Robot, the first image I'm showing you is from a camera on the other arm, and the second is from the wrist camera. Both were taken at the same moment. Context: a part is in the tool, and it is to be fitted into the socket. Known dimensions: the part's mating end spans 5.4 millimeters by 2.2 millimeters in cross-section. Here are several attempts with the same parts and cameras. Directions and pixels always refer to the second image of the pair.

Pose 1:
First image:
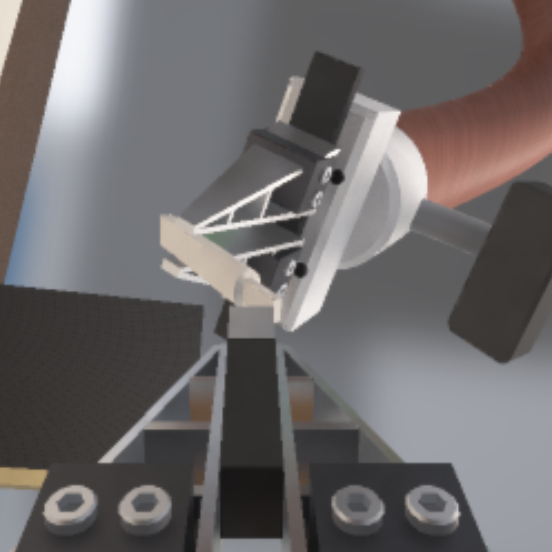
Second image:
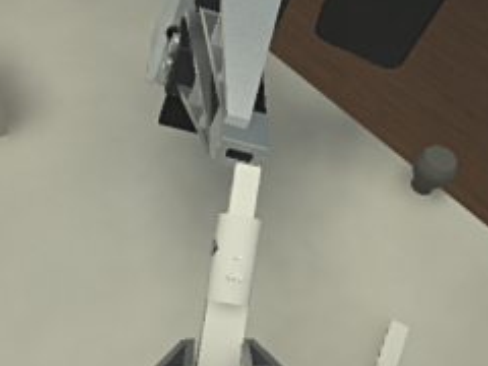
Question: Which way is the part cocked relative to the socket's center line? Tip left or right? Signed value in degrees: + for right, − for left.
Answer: 11
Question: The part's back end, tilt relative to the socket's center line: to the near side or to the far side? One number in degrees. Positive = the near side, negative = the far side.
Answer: -31
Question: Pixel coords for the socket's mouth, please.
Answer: (239, 156)
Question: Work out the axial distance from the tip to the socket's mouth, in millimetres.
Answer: 8 mm

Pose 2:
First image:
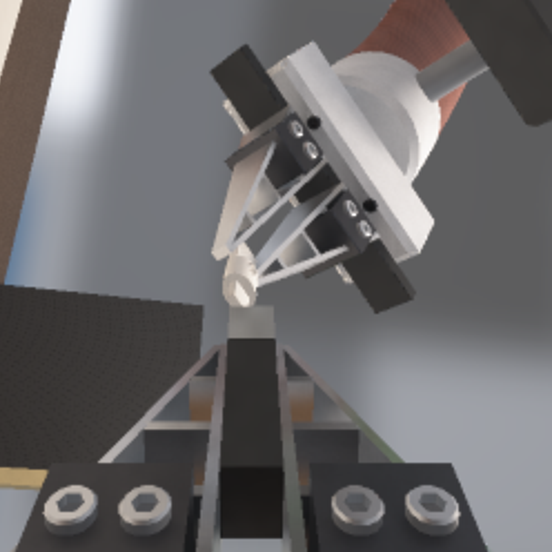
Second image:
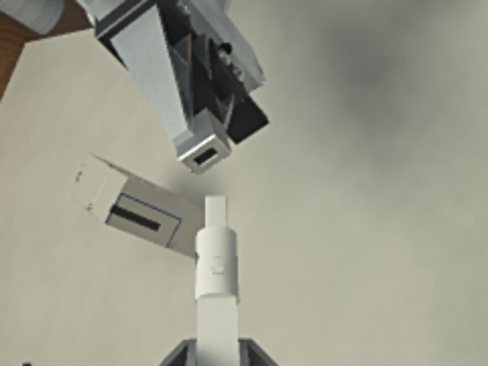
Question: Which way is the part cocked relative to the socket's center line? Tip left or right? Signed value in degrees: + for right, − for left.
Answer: 10
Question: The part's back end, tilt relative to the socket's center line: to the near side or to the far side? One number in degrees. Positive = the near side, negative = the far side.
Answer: -4
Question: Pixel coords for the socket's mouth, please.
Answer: (205, 157)
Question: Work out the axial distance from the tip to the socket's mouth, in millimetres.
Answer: 12 mm
